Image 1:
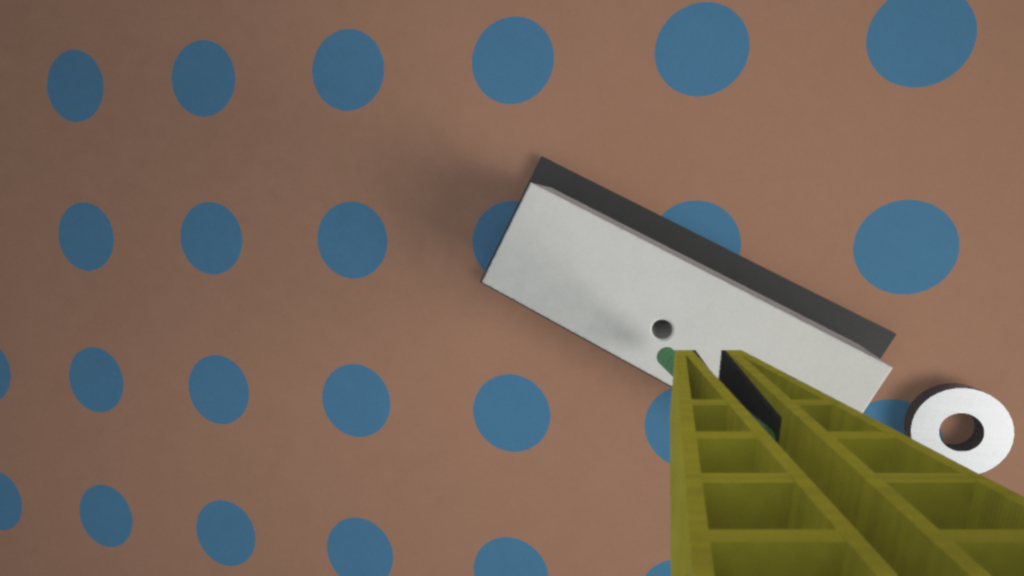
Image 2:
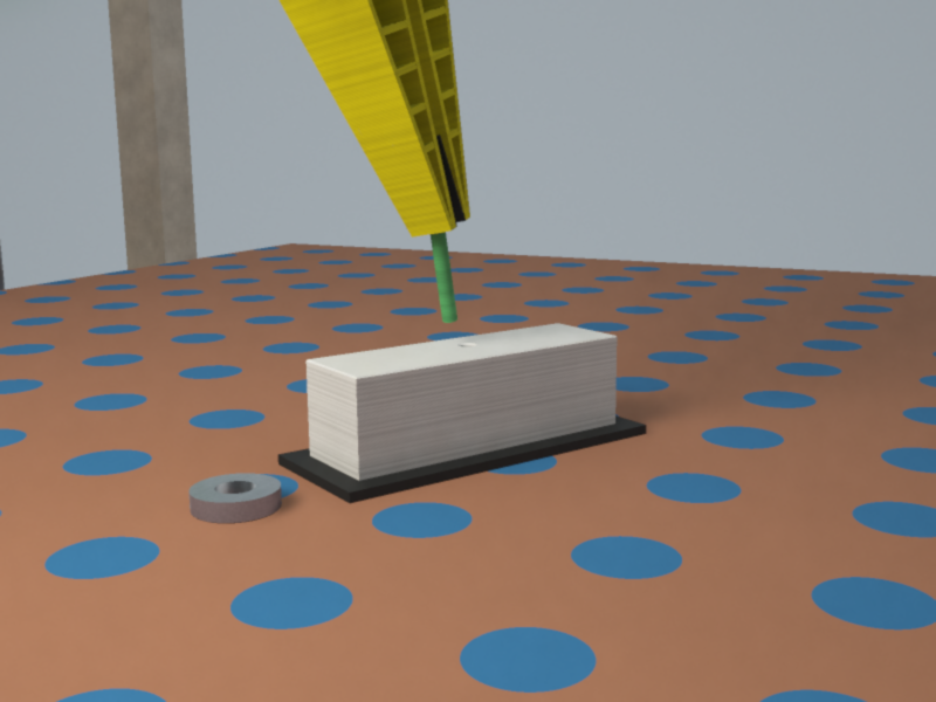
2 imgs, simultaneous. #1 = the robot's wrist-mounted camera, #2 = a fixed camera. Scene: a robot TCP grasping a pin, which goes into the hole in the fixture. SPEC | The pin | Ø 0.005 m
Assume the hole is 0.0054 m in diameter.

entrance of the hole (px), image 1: (661, 329)
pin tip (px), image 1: (666, 356)
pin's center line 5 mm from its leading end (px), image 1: (671, 361)
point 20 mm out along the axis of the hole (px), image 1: (660, 344)
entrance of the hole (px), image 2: (467, 344)
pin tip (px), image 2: (450, 319)
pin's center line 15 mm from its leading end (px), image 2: (444, 277)
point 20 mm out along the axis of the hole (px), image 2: (466, 284)
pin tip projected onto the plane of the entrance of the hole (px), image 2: (450, 344)
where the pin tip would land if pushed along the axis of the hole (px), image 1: (666, 350)

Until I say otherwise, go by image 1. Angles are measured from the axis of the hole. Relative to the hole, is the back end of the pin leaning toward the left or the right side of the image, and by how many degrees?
Toward the right side, 14 degrees

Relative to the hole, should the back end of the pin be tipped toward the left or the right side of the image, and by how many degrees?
Toward the left side, 14 degrees

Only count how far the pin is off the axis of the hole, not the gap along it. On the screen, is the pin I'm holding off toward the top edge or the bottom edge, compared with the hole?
bottom

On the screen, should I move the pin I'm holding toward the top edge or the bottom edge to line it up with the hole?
top

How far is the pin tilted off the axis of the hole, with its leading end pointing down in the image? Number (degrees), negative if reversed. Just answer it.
0

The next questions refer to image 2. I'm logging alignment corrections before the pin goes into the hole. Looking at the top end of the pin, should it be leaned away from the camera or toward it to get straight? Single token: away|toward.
away

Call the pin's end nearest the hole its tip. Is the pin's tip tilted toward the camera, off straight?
No.
